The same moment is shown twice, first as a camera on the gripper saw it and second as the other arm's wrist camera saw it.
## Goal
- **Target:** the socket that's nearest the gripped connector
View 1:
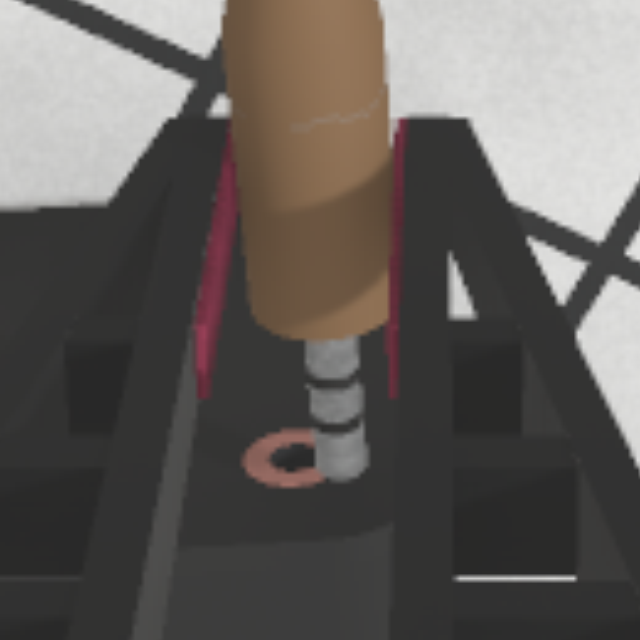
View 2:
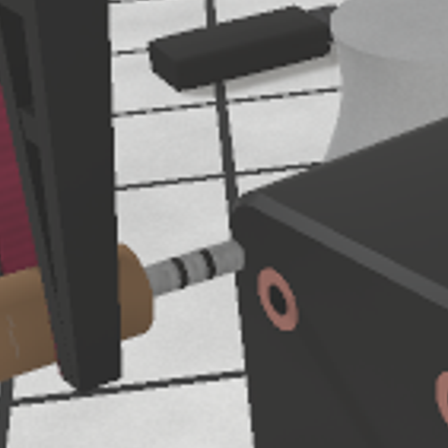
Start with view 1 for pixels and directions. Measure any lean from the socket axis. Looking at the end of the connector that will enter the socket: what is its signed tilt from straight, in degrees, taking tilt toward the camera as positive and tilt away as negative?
-4°
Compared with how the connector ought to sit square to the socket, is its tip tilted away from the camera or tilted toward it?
Away from the camera
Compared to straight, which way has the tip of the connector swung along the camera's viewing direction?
Away from the camera
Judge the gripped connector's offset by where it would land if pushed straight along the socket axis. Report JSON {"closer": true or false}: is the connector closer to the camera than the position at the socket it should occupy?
{"closer": true}
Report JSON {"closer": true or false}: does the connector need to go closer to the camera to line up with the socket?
{"closer": false}
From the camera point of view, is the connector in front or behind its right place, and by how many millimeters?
In front, 6 mm
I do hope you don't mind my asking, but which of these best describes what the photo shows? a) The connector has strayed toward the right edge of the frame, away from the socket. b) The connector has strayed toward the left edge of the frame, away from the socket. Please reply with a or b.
a
